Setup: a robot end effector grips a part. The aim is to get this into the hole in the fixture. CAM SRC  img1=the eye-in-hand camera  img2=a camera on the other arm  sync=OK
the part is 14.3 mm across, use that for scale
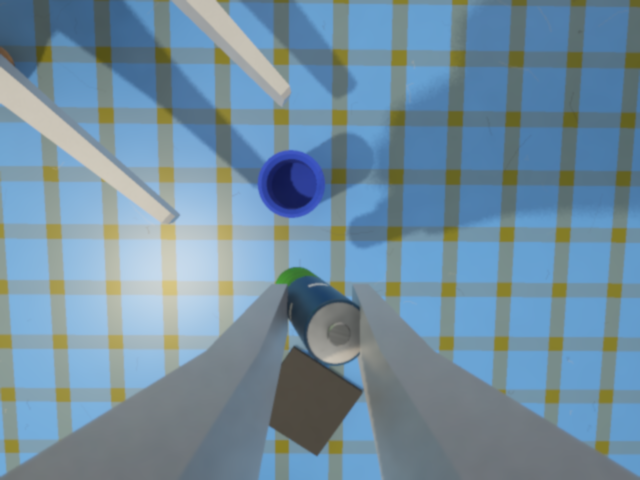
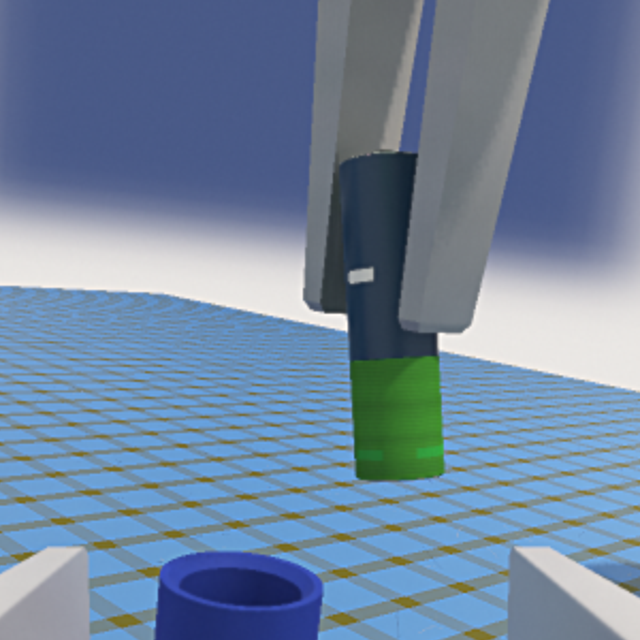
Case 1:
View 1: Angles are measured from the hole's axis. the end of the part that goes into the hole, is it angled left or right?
left

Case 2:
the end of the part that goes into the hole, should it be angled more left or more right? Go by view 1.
right

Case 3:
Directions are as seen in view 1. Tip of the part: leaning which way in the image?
Left

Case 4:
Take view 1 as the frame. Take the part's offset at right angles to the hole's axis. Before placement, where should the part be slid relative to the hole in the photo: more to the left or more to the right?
It should be slid more to the left.

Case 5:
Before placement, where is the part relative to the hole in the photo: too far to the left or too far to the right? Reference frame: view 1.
It's too far to the right.

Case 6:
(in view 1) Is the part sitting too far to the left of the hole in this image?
No

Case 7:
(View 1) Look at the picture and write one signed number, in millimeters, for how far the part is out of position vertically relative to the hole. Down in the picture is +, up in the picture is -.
+33.4 mm

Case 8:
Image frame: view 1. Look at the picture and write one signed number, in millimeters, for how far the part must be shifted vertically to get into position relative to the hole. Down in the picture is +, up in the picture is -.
-33.4 mm

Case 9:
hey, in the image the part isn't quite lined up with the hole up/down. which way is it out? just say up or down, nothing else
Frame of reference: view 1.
down
